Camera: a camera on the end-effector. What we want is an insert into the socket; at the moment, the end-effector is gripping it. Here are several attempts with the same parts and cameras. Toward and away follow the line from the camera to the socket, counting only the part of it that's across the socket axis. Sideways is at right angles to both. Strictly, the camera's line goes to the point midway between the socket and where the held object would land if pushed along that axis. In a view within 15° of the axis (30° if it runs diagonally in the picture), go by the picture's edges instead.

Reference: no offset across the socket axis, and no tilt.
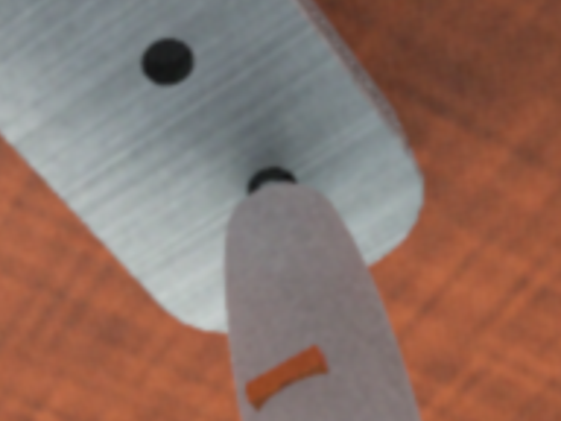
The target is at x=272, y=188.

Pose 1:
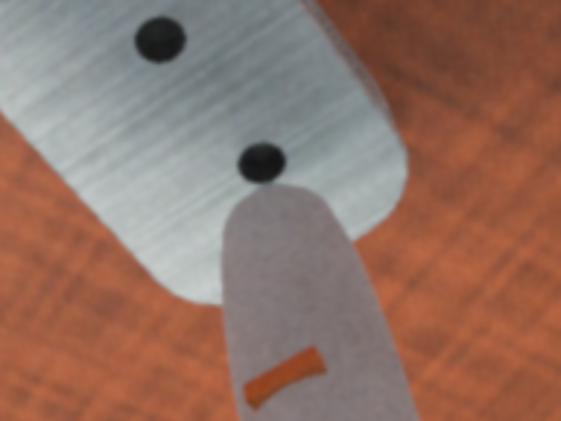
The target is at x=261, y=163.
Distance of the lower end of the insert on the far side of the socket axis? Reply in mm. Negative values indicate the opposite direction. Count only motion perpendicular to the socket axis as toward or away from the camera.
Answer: 0
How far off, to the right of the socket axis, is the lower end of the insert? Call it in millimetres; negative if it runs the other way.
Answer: 0
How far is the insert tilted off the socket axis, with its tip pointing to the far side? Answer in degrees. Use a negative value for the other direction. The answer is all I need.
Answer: +0.1
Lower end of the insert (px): x=271, y=201

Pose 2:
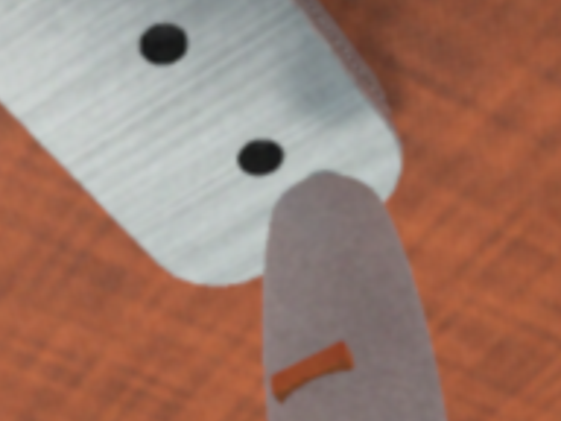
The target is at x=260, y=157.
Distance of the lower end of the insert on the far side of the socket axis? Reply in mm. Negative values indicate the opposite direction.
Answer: -3
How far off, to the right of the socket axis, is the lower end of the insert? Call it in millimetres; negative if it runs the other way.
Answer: +5
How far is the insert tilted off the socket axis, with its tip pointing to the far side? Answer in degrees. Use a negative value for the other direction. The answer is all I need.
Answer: +4.9
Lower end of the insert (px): x=323, y=189

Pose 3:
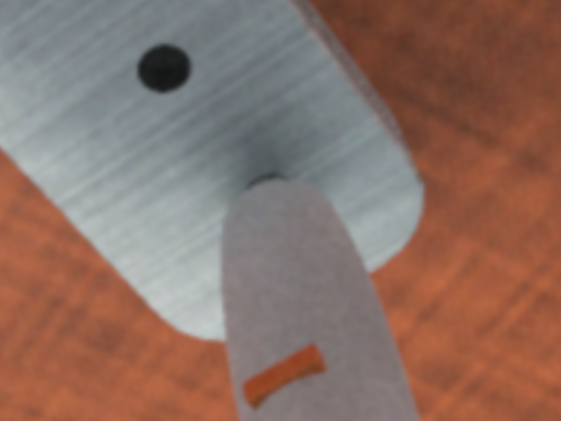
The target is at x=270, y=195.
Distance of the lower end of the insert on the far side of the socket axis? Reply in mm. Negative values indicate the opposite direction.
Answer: 0
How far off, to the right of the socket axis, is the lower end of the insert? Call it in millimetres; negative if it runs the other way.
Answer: 0
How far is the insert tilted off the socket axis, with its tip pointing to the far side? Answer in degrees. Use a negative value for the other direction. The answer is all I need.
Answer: -0.4
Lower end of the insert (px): x=270, y=195

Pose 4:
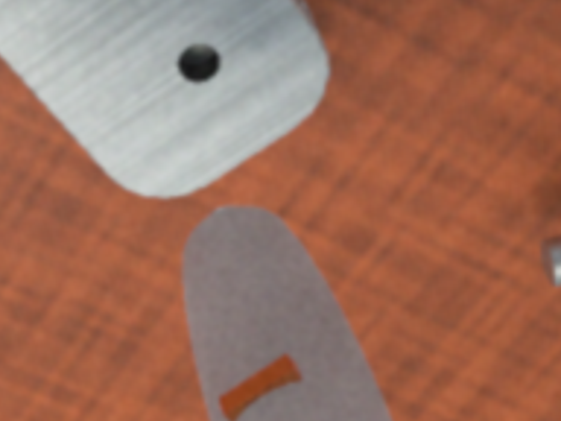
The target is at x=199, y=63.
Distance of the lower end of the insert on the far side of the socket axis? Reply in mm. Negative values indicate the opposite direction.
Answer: +4
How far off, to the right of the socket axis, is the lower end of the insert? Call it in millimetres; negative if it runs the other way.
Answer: -1
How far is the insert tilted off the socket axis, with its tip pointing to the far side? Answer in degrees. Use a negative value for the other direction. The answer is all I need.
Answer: +1.4
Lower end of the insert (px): x=227, y=225

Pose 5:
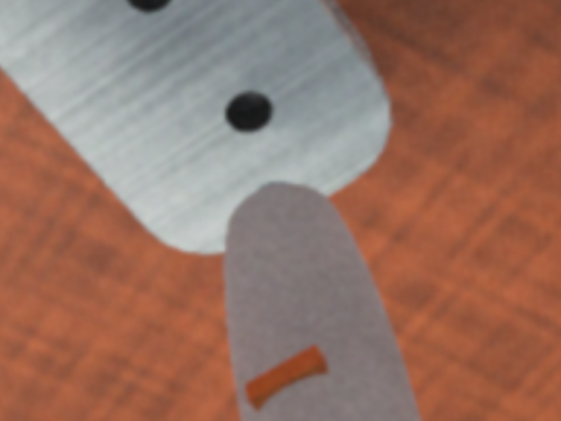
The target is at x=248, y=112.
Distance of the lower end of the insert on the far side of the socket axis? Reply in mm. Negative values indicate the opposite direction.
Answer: +3
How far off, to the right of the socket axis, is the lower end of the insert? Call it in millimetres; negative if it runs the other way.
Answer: 0
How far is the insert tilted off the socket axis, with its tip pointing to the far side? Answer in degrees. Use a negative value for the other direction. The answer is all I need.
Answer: 0.0
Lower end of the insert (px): x=275, y=200

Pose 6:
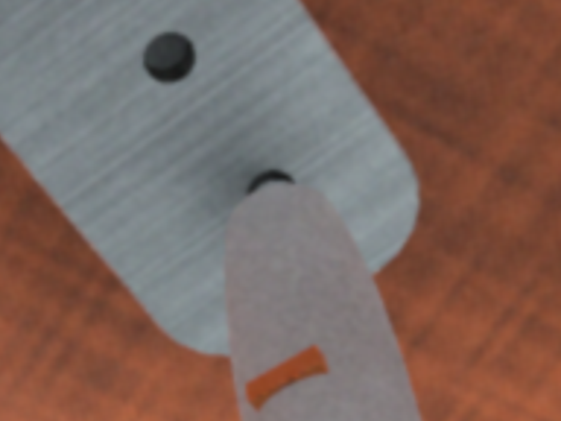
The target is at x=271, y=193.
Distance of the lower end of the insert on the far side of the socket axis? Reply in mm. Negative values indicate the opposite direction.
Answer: 0
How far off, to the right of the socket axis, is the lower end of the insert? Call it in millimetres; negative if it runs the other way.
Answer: 0
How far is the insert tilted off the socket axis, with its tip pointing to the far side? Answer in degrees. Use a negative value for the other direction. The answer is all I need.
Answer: -6.4
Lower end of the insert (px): x=275, y=200

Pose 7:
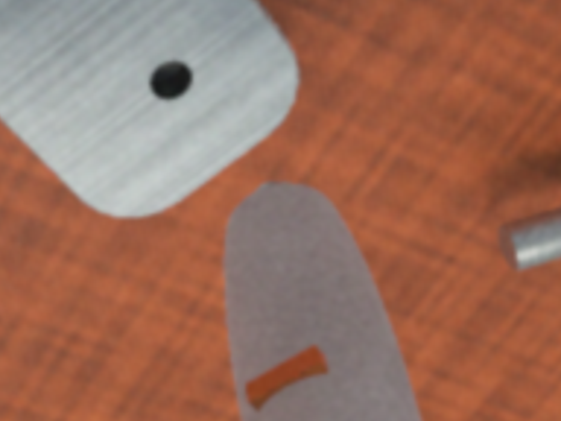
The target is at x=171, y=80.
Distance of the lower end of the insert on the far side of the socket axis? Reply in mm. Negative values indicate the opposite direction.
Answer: +2
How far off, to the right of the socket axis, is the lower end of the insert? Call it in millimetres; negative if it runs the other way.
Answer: +4
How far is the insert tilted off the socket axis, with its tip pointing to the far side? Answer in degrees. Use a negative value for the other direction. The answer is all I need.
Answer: +4.9
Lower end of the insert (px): x=275, y=200
